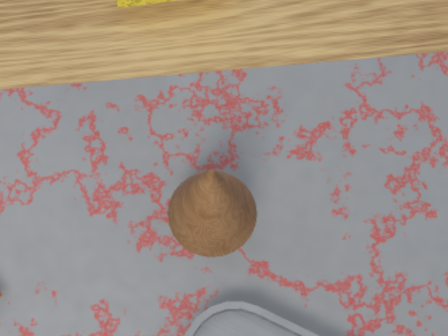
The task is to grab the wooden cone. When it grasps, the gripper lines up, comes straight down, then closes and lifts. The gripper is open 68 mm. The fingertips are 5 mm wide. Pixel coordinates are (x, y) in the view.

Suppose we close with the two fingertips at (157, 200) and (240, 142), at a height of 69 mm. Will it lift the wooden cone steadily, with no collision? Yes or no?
No
